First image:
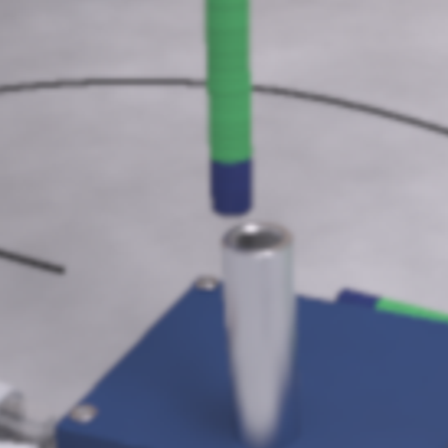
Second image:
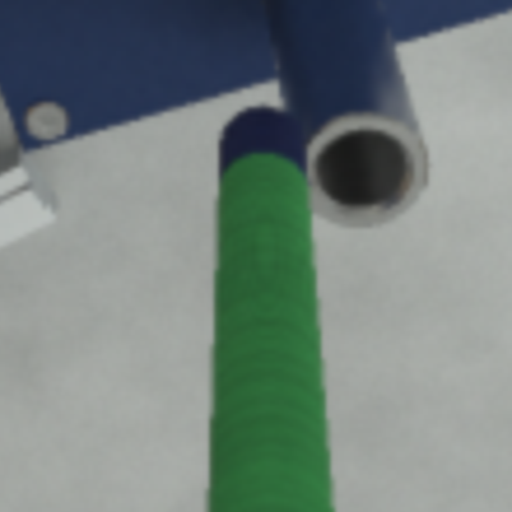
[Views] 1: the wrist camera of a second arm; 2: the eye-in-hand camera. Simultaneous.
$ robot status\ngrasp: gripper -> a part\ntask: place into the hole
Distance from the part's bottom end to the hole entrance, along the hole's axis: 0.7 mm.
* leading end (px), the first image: (232, 212)
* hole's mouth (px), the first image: (256, 237)
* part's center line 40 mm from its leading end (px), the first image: (227, 41)
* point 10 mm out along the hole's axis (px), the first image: (254, 197)
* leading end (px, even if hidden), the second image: (262, 141)
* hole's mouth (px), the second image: (362, 173)
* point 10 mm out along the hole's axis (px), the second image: (374, 222)
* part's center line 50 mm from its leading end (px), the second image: (267, 381)
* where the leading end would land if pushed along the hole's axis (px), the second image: (261, 138)
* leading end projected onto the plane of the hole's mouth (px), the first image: (232, 214)
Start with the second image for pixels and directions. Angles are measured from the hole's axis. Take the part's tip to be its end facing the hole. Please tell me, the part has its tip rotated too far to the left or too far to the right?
Too far to the right.
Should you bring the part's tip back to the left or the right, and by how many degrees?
The left, 3°
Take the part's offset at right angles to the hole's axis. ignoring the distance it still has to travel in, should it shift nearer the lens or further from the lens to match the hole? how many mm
further from the lens, 7 mm
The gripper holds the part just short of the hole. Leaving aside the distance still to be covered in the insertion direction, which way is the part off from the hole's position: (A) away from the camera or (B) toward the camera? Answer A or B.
B
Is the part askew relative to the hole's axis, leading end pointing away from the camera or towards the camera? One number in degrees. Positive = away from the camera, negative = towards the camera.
+8
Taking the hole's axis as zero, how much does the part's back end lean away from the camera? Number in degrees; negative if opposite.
-8
